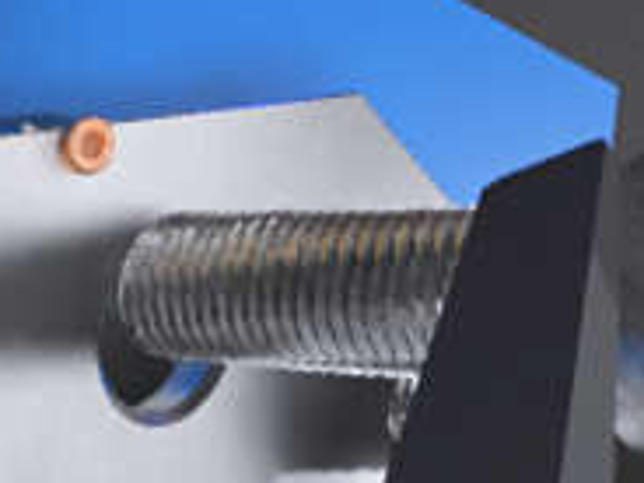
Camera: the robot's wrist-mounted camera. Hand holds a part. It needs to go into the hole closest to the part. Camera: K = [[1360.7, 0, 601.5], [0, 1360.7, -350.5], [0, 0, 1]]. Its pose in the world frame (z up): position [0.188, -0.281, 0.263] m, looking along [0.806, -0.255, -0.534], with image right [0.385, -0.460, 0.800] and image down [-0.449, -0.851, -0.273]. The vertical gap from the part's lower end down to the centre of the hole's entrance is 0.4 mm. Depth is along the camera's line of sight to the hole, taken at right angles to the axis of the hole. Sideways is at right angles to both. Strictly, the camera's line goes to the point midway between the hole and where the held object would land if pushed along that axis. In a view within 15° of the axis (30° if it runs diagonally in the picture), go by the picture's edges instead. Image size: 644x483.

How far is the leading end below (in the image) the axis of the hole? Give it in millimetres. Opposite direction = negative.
-5.2
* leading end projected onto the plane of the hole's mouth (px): x=172, y=282
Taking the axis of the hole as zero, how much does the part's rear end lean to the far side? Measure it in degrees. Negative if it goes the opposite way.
0
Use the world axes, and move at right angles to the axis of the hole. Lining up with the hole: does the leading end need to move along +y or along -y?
-y
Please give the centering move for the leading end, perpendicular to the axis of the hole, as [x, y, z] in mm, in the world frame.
[-3.6, -3.7, 0.0]
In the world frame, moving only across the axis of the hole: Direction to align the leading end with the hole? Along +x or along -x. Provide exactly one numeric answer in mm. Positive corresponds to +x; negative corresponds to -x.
-3.6
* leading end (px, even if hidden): x=174, y=282
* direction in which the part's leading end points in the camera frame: [-0.80, 0.24, 0.56]
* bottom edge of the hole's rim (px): x=161, y=412
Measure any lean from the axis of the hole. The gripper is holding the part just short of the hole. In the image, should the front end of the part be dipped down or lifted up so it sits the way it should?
down
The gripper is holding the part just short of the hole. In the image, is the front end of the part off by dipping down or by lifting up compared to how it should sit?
up
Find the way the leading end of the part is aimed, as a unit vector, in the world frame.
[0.03, 0.02, -1.00]
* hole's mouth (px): x=169, y=331
